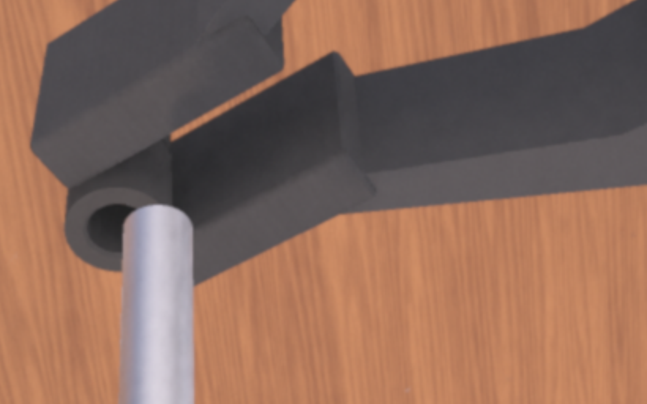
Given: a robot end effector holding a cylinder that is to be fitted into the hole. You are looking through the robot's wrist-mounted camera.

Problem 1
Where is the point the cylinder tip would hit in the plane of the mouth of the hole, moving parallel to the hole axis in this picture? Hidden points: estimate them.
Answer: (158,149)
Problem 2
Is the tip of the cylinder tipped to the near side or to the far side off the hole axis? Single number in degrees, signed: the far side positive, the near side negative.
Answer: -8
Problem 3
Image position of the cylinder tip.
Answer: (158,229)
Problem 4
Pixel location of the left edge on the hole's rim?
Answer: (86,230)
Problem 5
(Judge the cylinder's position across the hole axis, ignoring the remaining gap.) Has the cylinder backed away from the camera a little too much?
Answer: No
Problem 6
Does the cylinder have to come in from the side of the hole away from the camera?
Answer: No
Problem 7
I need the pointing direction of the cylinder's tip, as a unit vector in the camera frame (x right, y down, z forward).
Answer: [0.00, -0.82, 0.58]
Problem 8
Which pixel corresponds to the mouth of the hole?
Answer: (118,231)
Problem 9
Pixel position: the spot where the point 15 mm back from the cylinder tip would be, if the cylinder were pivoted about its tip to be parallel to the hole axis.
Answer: (157,312)
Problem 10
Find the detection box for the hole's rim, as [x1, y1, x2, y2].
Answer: [86, 206, 149, 255]
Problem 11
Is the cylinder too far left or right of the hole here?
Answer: right
